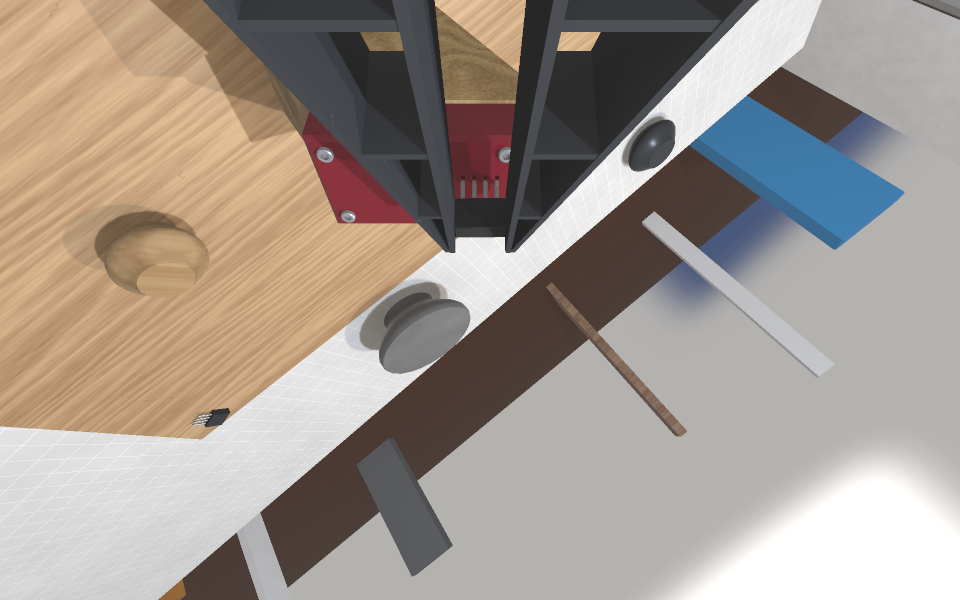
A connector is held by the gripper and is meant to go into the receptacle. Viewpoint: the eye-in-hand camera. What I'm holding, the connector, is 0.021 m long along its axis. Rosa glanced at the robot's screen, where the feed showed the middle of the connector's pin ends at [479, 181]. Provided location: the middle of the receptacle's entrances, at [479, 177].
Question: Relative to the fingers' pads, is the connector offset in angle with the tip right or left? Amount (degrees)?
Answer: 1° left

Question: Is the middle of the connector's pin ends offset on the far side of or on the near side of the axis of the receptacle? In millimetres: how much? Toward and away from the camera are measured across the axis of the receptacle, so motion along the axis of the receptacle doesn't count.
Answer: 1.4 mm to the far side

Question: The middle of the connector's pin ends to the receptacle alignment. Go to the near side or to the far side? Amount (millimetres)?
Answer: 1.4 mm to the near side
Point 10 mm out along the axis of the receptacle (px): [479, 201]
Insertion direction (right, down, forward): [0.00, -0.85, 0.53]
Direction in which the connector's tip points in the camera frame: [-0.02, -0.85, 0.53]

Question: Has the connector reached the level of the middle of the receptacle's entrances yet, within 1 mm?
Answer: Yes
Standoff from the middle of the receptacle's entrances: 0.2 mm
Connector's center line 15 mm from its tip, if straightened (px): [479, 217]
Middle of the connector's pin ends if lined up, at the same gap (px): [479, 178]
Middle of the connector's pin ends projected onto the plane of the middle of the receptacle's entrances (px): [479, 181]
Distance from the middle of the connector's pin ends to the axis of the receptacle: 1.5 mm
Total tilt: 1°
